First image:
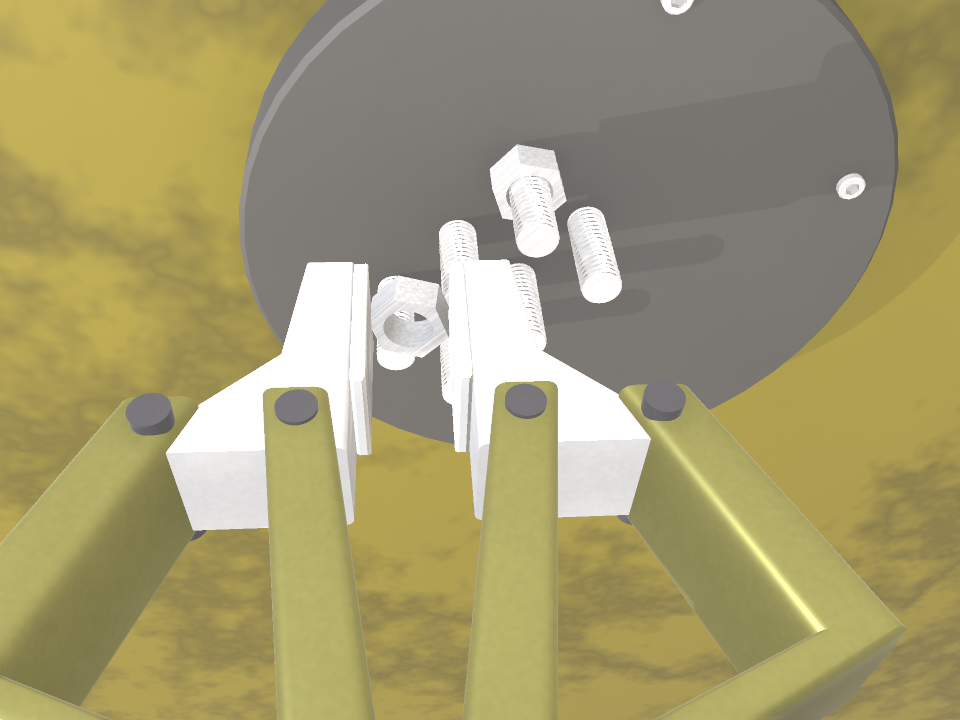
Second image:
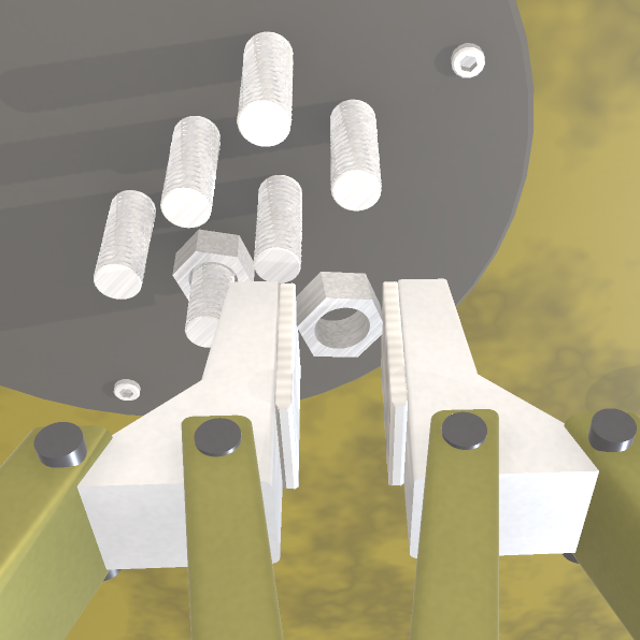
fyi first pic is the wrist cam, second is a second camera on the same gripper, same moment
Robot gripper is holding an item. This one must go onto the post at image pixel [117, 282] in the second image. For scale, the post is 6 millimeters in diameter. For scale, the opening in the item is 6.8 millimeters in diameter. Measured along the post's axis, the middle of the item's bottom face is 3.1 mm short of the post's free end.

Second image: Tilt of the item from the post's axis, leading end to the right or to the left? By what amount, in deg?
7.4 degrees left

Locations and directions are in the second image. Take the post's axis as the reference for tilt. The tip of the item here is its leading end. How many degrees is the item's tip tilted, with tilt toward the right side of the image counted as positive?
-7.4°

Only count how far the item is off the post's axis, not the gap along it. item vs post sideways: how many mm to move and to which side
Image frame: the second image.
26.8 mm, left

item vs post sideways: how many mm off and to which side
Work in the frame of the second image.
26.8 mm, right
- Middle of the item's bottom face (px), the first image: (412, 303)
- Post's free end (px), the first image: (602, 289)
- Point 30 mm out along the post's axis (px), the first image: (642, 458)
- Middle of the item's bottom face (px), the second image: (336, 300)
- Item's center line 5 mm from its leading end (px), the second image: (342, 328)
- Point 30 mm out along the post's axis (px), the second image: (75, 473)
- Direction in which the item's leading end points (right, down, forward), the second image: [-0.20, -0.72, 0.66]
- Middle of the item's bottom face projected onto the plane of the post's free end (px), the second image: (336, 284)
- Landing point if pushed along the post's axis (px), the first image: (412, 288)
